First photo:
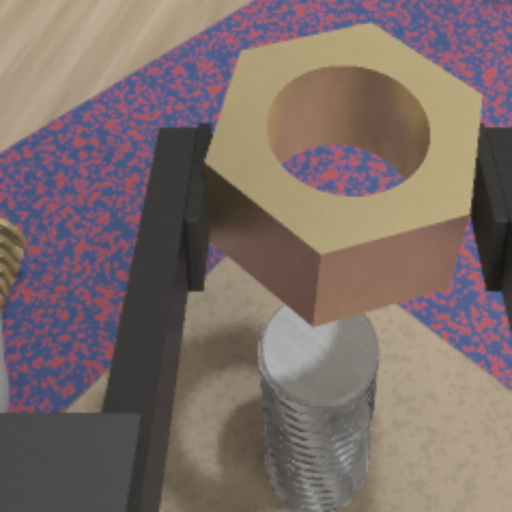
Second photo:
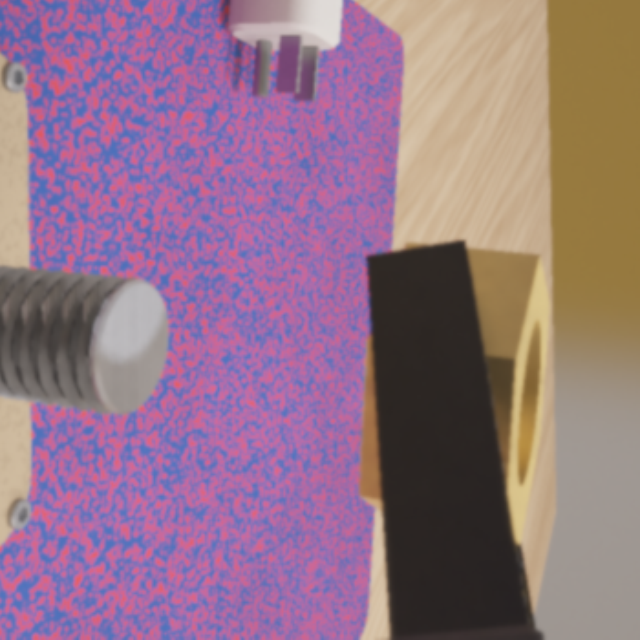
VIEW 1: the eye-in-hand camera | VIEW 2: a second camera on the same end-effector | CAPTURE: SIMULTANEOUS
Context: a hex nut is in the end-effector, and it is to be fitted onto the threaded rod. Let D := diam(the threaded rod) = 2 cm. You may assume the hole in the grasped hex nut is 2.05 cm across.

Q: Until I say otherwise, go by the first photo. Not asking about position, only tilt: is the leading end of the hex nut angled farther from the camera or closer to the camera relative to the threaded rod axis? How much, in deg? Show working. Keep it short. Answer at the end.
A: Leading end at (338, 205)
10 mm back along its center line: (344, 161)
If it were straight, that would be at (340, 161)
The difference has a component of 0.6 px farther from the camera
At about 6.35 px/mm, that's 0.6 / 6.35 = 0.1 mm
Its back end leans asin(0.1 / 10) = 1° that way, so its leading end points closer to the camera
Answer: closer, 1 degree
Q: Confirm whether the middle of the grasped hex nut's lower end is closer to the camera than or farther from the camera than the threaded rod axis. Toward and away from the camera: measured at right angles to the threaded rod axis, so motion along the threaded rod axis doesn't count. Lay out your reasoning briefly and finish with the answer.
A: The first photo: leading end at (338, 205), threaded rod at (319, 346)
The second photo: leading end at (397, 382), threaded rod at (136, 347)
Let g be the gap along the axis, d the offset away from the first photo's camera, and s the offset to the right in the first photo
s ≈ 2.1 mm
In the first photo it looks 18.2 mm out along the axis: 0.45 g + 0.89 d - 0.01 s = 18.2
In the second photo it looks 33.9 mm out along the axis: 0.86 g + 0.3 d + 0.42 s = 33.9
Solving: g = 37.9 mm, d = 1.3 mm
Answer: farther
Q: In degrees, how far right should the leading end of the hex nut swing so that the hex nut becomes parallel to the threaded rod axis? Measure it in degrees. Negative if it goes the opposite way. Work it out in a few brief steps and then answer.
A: Leading end at (338, 205)
10 mm back along its center line: (344, 161)
If it were straight, that would be at (340, 161)
The difference has a component of 3.6 px right
At about 7.75 px/mm, that's 3.6 / 7.75 = 0.5 mm
Its back end leans asin(0.5 / 10) = 3° that way, so its leading end points left
Answer: 3
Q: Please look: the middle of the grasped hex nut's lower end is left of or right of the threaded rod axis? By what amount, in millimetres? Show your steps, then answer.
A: Leading end at (338, 205), threaded rod at (319, 346)
Gap along the axis ≈ 38.2 mm
Pushed straight on, it lands at (332, 340)
Its miss has a component of 13.3 px right
Scale that way ≈ 6.23 px/mm
Offset = 13.3 / 6.23 = 2.1 mm
Answer: right, 2.1 mm
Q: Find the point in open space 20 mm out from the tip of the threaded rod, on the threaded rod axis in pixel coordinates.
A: (321, 281)
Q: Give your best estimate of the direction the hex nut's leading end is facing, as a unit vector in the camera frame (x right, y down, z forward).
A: [-0.05, 0.71, 0.71]
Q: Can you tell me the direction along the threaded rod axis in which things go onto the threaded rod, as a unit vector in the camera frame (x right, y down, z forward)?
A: [0.00, 0.70, 0.71]
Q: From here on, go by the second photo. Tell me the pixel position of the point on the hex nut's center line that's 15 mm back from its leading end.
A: (513, 399)
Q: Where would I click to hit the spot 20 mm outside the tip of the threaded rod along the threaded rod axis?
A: (263, 363)
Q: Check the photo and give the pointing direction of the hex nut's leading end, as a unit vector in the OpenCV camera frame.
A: [-0.94, -0.07, 0.34]
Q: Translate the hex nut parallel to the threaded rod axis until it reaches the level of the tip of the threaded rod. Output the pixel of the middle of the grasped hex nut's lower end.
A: (144, 350)
